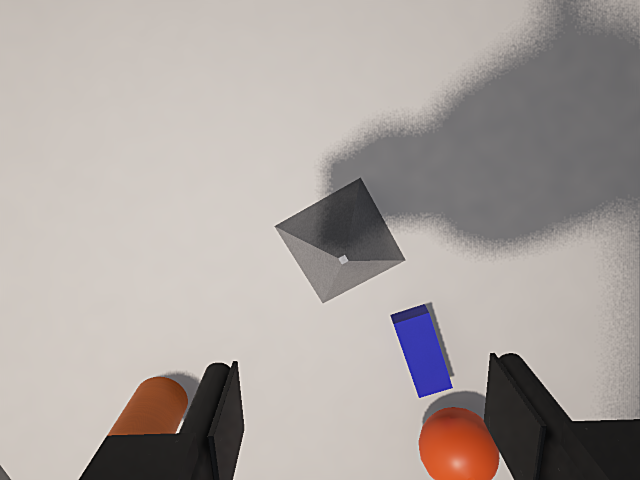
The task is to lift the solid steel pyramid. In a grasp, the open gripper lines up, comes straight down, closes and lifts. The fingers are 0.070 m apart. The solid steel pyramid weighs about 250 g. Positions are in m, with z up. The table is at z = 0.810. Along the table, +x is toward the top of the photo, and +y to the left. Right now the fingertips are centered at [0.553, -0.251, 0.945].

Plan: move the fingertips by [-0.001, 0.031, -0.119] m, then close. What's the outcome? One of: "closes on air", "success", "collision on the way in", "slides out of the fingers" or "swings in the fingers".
collision on the way in
